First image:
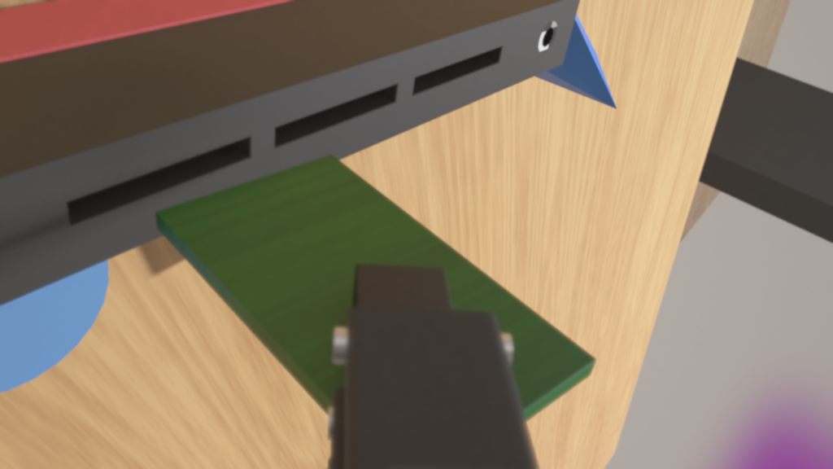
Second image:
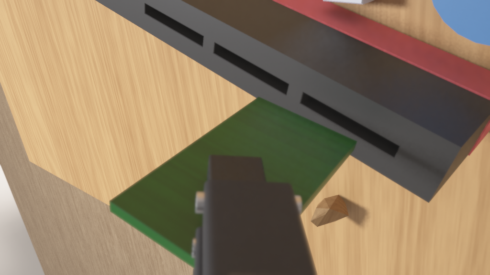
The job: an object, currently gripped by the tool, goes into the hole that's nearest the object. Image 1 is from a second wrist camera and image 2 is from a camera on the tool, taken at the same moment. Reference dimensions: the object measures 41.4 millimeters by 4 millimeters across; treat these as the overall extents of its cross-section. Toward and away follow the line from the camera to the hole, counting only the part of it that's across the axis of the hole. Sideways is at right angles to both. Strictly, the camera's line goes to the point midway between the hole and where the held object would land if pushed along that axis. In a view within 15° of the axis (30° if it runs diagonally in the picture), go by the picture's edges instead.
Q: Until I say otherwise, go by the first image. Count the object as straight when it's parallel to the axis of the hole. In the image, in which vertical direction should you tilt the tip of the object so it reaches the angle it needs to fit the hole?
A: Down

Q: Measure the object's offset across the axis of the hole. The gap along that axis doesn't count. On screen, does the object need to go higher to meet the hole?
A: No

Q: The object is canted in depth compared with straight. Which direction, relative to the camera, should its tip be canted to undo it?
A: Toward the camera

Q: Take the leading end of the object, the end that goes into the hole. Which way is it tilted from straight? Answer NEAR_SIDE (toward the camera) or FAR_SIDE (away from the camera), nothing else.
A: FAR_SIDE

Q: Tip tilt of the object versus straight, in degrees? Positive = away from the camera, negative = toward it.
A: +5°

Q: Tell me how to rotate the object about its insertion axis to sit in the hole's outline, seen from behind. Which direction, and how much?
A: Clockwise, 2 degrees

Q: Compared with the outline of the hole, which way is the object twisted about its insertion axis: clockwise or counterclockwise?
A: It's twisted counterclockwise.

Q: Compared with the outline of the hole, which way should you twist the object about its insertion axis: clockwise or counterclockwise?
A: Twist it clockwise.

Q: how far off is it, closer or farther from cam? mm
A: farther, 7 mm

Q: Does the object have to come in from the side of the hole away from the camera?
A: Yes
